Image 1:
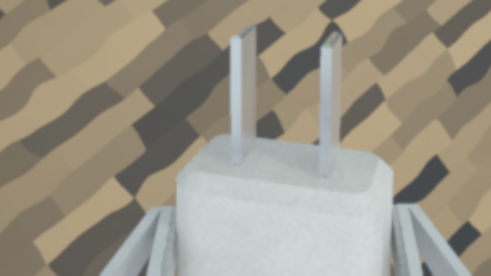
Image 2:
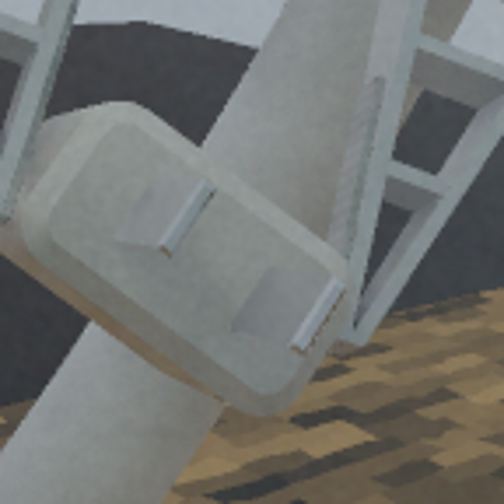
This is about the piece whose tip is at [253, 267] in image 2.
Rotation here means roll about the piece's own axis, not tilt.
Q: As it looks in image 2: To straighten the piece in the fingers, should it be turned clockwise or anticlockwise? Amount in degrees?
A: Anticlockwise, 16°

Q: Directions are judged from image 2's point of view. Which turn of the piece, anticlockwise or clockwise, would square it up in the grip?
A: Anticlockwise

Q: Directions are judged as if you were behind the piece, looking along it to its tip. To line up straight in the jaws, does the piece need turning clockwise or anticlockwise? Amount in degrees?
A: Clockwise, 16°

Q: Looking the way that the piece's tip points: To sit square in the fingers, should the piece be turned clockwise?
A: Yes
